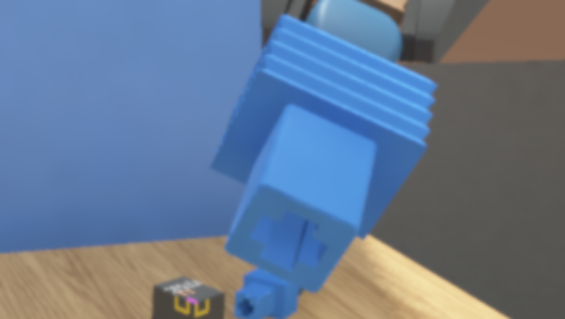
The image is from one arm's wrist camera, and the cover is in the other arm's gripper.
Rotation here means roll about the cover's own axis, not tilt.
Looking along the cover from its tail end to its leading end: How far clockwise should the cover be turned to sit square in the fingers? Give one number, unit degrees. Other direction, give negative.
24

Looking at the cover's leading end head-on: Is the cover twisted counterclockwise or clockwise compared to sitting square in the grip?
Clockwise

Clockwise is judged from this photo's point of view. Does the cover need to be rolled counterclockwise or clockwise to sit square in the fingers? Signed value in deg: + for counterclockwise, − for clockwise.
24

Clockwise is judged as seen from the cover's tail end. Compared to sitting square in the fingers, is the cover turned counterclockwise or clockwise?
Counterclockwise
